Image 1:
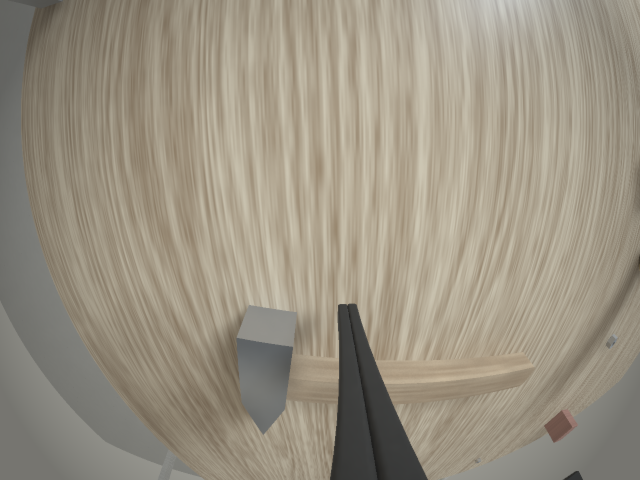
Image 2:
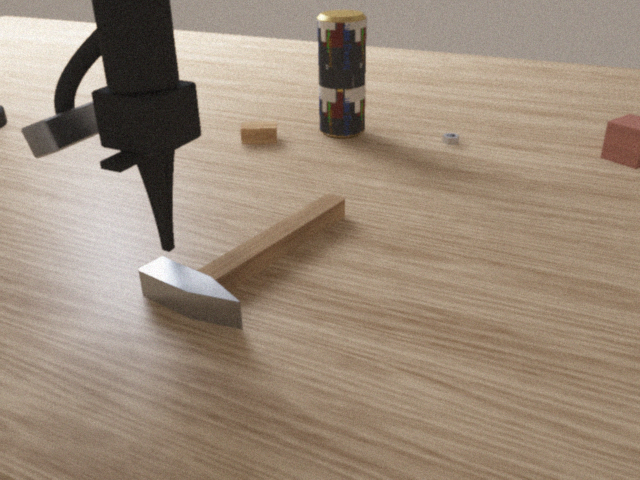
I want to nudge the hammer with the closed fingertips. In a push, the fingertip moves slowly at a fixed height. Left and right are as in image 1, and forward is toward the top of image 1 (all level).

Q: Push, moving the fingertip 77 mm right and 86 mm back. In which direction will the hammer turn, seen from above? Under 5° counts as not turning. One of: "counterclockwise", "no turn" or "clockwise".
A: clockwise
